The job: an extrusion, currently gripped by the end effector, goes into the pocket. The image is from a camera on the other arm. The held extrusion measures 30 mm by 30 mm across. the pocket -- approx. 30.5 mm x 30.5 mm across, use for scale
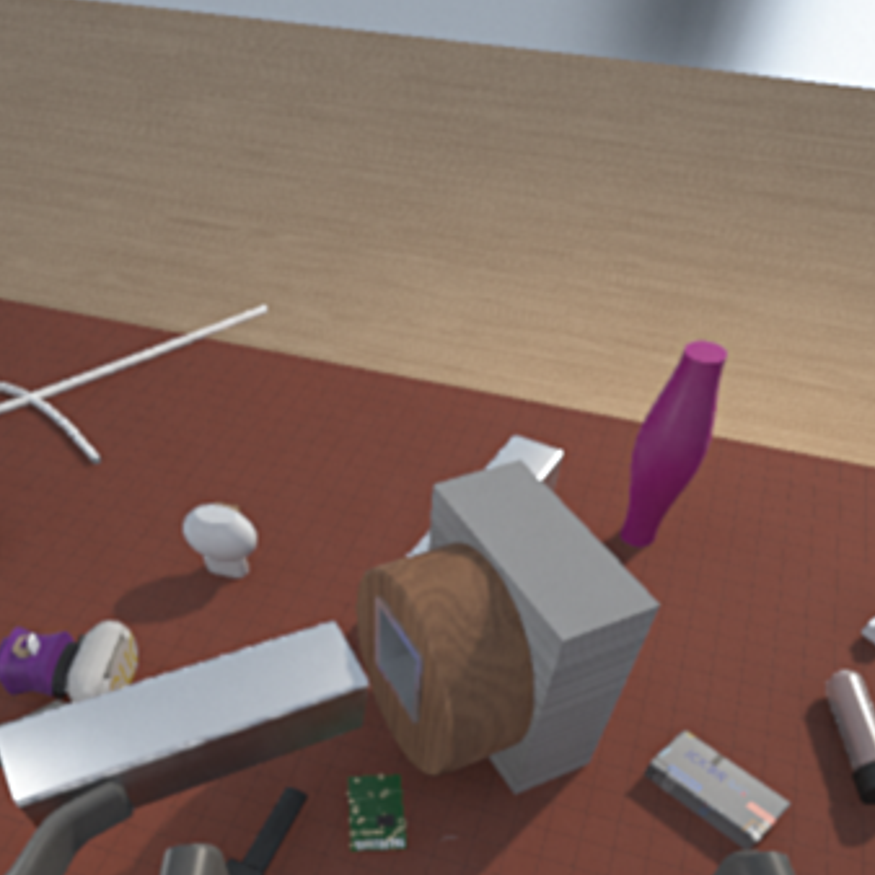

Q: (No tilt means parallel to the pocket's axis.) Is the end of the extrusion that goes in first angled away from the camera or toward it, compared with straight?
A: away
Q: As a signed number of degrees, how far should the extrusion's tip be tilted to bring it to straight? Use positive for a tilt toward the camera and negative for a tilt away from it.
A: +2.3°
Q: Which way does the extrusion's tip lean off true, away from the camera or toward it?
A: Away
